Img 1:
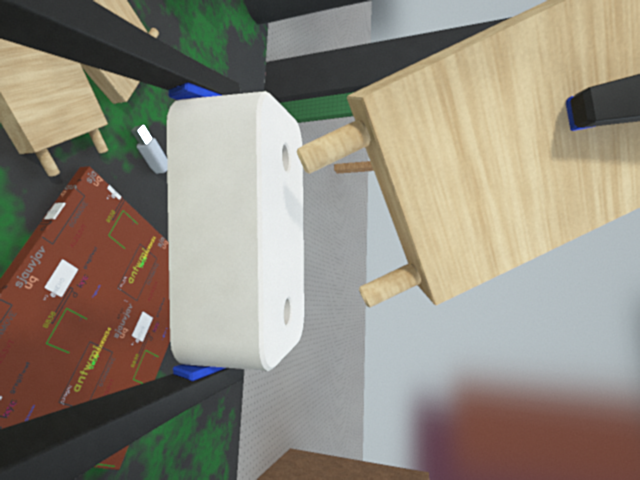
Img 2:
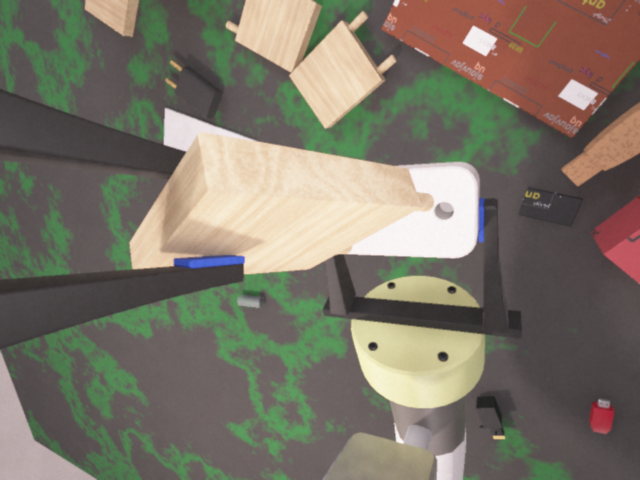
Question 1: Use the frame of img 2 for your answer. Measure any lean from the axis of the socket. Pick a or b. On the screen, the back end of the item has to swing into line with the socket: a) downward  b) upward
a

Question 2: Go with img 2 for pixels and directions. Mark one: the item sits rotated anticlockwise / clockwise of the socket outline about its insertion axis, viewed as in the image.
anticlockwise

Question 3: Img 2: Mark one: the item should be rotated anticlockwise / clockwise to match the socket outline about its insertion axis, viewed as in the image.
clockwise

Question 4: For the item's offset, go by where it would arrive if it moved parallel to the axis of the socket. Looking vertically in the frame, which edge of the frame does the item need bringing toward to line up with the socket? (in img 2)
The top edge

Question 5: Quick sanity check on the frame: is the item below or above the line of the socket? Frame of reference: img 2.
Below

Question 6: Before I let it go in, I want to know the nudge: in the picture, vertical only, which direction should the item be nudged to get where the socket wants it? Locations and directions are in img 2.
Up

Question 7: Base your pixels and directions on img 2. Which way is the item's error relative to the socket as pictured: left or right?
Right

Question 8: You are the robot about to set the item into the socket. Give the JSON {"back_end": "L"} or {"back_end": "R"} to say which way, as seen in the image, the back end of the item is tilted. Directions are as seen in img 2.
{"back_end": "L"}

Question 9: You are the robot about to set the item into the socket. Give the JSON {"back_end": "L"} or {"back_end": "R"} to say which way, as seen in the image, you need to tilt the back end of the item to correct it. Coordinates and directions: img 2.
{"back_end": "R"}

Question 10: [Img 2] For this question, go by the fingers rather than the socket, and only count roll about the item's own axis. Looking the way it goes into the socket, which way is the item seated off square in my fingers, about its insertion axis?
Counterclockwise

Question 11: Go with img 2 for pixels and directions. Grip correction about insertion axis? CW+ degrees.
+24°

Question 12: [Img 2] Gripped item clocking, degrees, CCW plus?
+24°
